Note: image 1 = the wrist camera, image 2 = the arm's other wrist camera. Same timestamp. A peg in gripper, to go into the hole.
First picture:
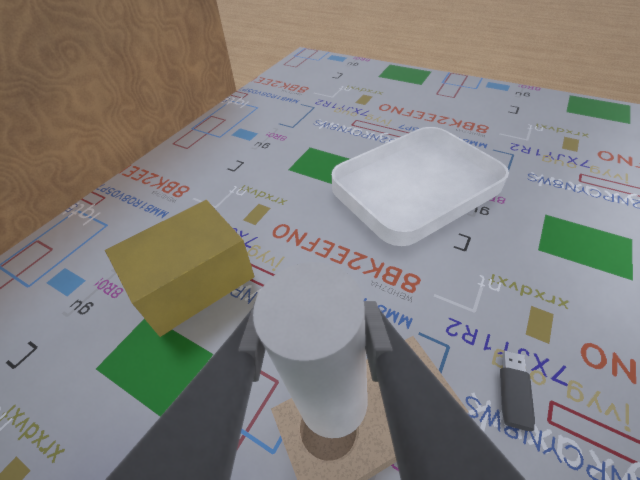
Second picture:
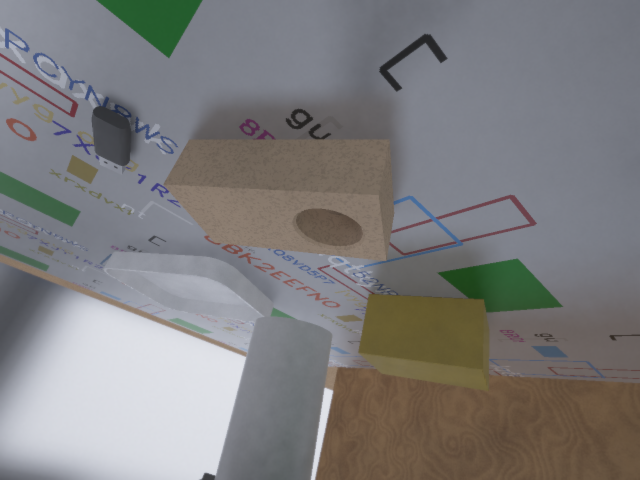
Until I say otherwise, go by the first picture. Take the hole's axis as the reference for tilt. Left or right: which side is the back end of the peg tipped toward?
Left
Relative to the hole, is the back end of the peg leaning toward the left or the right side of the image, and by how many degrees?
Toward the left side, 4 degrees
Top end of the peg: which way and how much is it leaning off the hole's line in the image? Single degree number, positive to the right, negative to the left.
-4°
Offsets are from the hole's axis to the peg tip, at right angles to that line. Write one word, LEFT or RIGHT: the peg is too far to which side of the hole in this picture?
RIGHT
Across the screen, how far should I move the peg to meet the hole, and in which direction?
3.0 mm to the left
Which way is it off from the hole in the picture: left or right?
Right
